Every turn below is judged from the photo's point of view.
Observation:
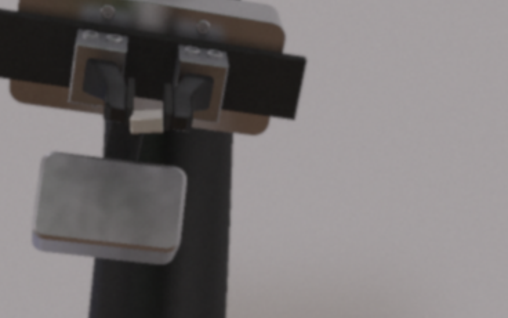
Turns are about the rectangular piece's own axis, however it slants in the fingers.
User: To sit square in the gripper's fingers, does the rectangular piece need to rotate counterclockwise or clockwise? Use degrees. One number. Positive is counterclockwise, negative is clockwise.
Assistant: -11
